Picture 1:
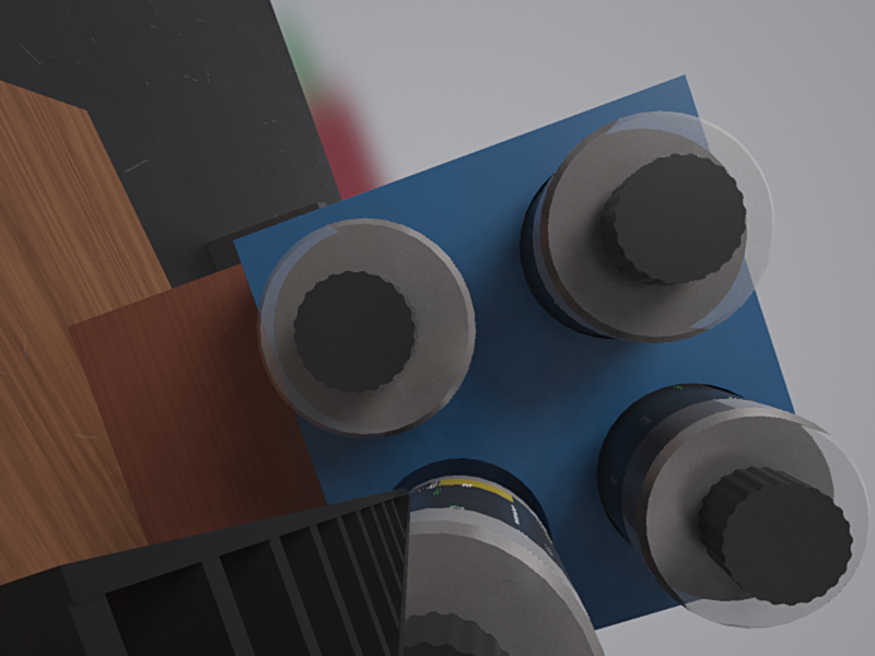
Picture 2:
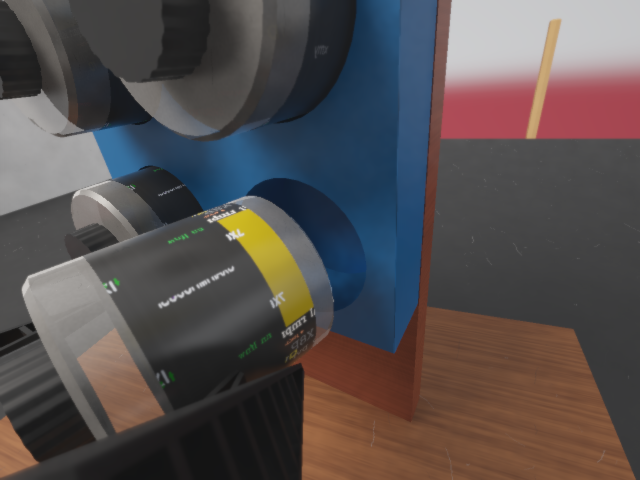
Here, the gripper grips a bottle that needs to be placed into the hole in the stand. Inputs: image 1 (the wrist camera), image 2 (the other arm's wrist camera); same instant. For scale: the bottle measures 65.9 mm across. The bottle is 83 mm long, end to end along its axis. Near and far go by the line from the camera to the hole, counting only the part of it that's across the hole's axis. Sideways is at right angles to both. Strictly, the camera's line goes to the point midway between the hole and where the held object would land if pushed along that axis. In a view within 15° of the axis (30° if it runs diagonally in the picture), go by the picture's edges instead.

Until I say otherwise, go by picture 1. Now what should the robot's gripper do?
Swing the bottle's rear end 3° right and 13° farther from the camera, pivoting on its leading end. Move the bottle 1.3 mm closer to the camera. Then guide it straight in.
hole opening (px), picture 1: [461, 546]
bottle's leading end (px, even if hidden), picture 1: [461, 573]
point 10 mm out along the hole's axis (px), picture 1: [461, 561]
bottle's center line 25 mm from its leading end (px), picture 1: [456, 604]
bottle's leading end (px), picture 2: [278, 270]
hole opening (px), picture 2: [296, 250]
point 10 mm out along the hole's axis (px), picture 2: [283, 262]
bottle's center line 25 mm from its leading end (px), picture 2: [225, 300]
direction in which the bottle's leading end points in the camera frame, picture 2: [0.70, -0.39, 0.60]
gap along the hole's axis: 15.3 mm
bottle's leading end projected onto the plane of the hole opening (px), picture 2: [298, 252]
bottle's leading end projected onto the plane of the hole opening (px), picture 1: [461, 549]
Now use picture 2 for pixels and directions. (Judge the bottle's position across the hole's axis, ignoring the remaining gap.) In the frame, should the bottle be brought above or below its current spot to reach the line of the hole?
Above
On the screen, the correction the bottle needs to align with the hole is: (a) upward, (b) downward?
(a) upward
